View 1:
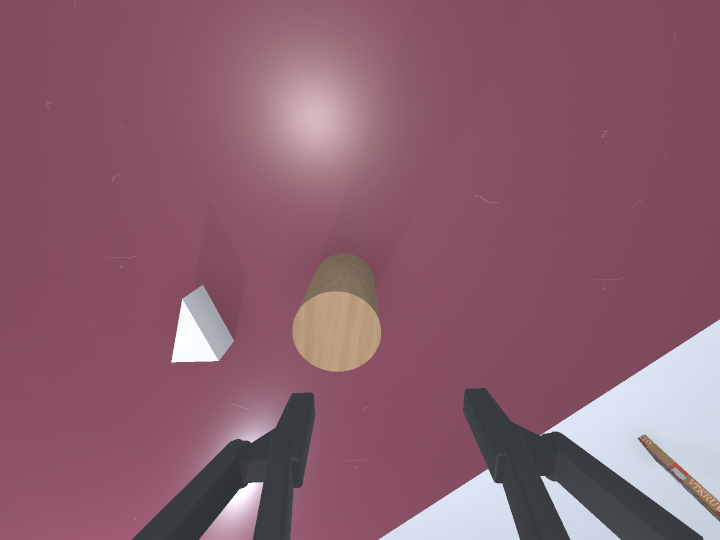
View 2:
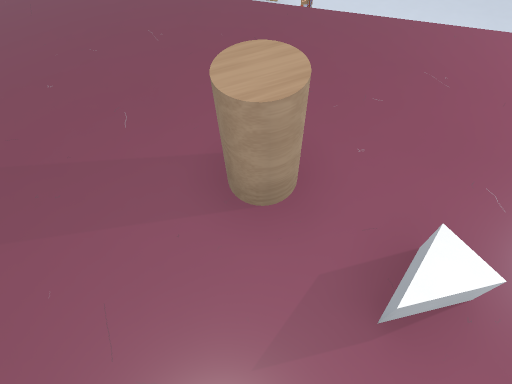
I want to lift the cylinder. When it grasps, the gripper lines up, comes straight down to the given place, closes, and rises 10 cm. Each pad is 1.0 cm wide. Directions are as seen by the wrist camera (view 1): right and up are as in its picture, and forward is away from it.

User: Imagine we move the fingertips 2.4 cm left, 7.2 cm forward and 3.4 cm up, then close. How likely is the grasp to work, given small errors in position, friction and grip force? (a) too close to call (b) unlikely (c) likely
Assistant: c
